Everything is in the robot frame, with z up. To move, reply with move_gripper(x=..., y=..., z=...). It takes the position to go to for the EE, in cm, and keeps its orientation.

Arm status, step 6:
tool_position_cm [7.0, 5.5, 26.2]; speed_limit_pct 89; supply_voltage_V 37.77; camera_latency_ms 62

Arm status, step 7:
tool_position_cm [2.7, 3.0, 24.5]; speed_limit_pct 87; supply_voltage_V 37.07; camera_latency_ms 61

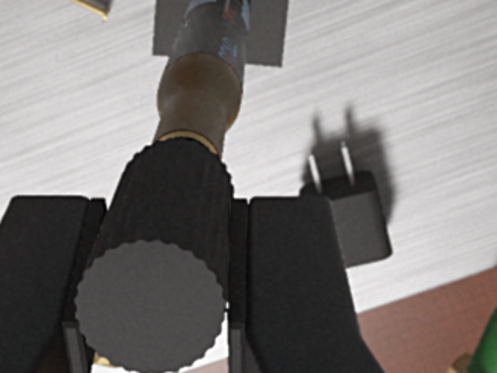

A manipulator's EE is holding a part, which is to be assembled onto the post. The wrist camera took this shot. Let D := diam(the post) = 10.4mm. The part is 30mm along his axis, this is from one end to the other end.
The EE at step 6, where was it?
[7.0, 5.5, 26.2]

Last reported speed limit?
87%
